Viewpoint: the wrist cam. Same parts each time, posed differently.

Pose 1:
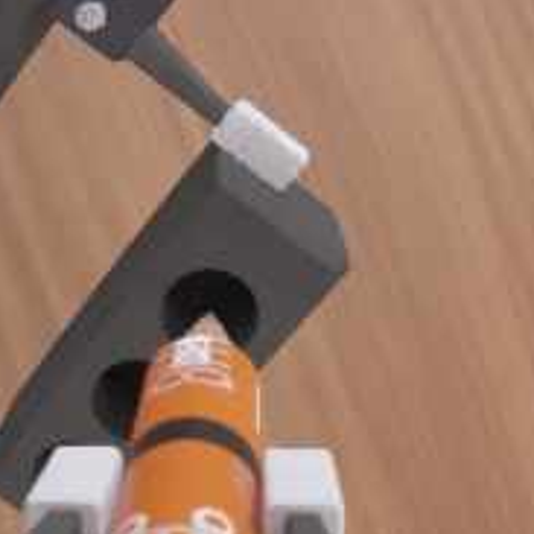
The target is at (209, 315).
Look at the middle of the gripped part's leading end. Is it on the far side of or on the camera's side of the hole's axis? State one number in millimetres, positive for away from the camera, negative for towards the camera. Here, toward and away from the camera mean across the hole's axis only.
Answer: 0
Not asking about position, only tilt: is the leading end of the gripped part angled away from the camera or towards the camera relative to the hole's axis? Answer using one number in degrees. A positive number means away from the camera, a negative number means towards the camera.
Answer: 0
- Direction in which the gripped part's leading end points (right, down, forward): [0.00, -0.46, 0.89]
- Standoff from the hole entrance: 1 mm

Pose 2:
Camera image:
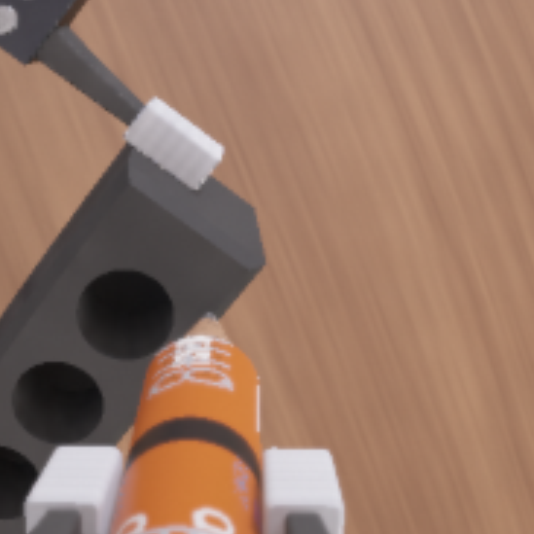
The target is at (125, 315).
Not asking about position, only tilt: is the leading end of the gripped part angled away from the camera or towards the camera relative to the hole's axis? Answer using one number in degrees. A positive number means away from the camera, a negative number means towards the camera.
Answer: 0
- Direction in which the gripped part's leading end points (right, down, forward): [0.00, -0.46, 0.89]
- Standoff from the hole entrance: 1 mm

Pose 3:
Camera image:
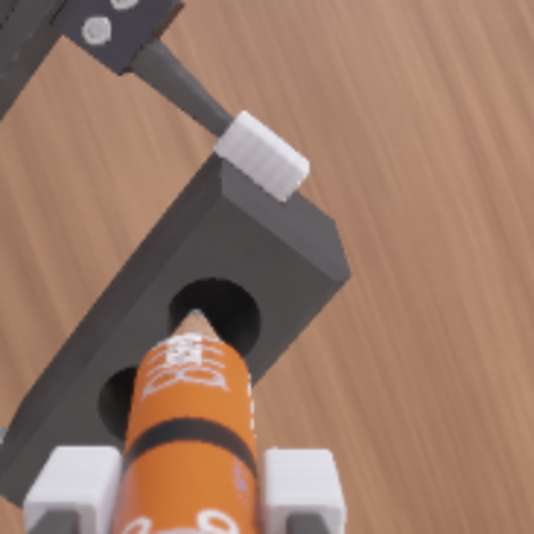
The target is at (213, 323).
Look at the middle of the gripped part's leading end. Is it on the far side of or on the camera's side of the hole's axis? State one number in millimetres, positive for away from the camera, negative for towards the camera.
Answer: -3
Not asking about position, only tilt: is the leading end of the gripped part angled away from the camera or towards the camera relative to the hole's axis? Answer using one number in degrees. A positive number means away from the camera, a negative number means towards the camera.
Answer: 0
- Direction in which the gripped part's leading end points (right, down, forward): [-0.04, -0.47, 0.88]
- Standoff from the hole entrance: 4 mm

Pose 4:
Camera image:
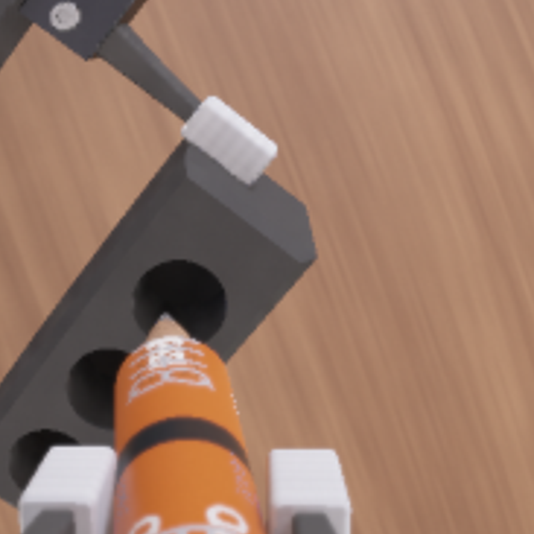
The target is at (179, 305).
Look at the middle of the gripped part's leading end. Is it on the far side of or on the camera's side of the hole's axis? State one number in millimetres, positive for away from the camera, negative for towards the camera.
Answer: 1
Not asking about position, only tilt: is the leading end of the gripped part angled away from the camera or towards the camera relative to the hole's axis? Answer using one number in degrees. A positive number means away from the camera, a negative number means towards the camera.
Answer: 2
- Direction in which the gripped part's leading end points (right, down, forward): [-0.12, -0.45, 0.88]
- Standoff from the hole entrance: 6 mm

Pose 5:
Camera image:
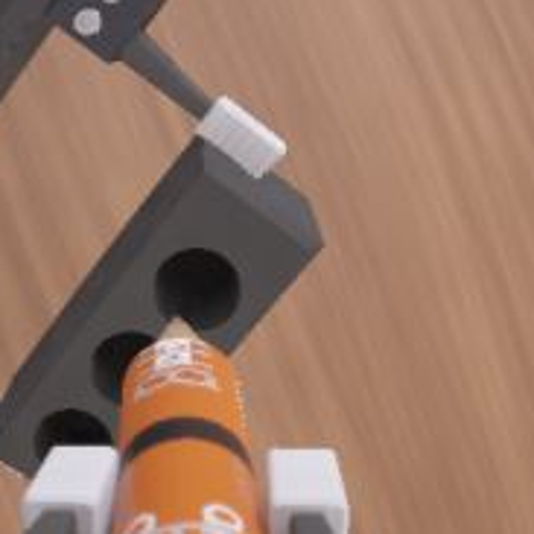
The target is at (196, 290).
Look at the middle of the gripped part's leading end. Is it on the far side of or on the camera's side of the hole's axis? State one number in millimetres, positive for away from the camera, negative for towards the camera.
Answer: -1
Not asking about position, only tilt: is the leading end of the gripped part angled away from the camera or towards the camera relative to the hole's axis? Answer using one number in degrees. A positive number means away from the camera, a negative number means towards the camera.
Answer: 1
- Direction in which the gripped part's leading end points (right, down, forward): [-0.09, -0.45, 0.89]
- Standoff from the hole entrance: 19 mm
